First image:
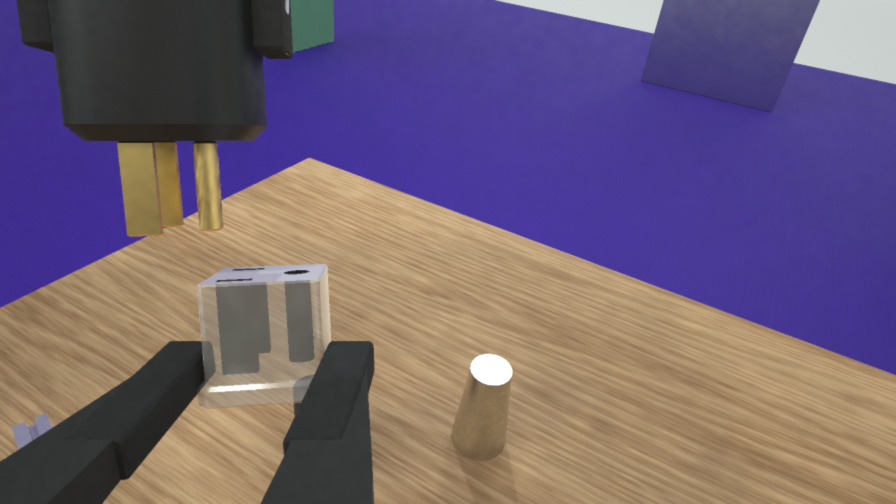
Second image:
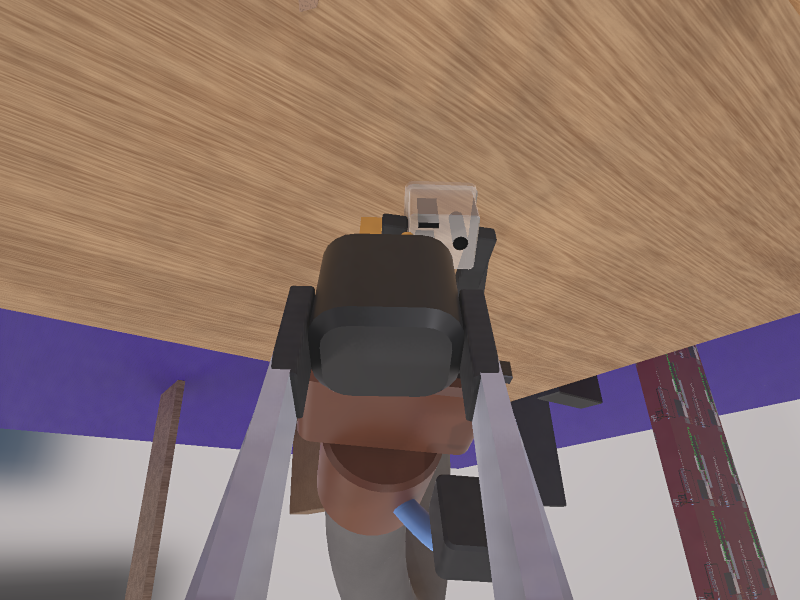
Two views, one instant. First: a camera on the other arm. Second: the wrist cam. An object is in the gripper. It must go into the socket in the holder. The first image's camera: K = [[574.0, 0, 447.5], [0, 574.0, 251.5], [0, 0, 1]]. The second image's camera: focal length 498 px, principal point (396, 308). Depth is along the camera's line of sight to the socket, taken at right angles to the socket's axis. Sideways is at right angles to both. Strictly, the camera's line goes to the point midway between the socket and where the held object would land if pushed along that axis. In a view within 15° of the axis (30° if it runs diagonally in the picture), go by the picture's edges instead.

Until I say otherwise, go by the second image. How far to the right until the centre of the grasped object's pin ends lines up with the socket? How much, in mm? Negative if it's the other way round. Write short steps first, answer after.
Tip at (388, 237), socket at (442, 243)
Gap along the axis ≈ 8.9 mm
Pushed straight in, it lands at (389, 223)
Its miss has a component of 52.9 px to the left
Scale that way ≈ 3.05 px/mm
Offset = 52.9 / 3.05 = 17.3 mm
So: 17.3

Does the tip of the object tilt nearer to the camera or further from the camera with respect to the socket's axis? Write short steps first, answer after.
If it were straight, the object would be seen about 29° from end-on
It's seen about 32° from end-on
Its rear end leans 32 - 29 = 3° further from the camera, so its tip points nearer to the camera
So: nearer

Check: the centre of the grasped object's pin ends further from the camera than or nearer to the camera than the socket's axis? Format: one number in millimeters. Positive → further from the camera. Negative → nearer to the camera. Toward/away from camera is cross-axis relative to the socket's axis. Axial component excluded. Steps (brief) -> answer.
The second image: tip at (388, 237), socket at (442, 243)
The first image: tip at (182, 230), socket at (267, 273)
Let g be the gap along the axis, d the offset away from the second image's camera, and s the offset to the right in the second image
s ≈ -17.4 mm
In the second image it looks -4.1 mm out along the axis: 0.5 g + 0.86 d + 0.09 s = -4.1
In the first image it looks 10.3 mm out along the axis: 0.99 g - 0.16 d - 0.02 s = 10.3
Solving: g = 8.8 mm, d = -8.0 mm
So: -8.0
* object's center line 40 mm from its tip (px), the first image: (164, 31)
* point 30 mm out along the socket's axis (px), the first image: (257, 125)
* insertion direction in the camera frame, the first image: [0.02, 0.99, 0.14]
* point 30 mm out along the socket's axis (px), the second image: (449, 295)
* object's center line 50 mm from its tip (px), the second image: (386, 351)
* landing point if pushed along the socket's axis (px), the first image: (186, 271)

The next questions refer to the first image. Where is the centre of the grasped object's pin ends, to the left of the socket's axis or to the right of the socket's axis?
left
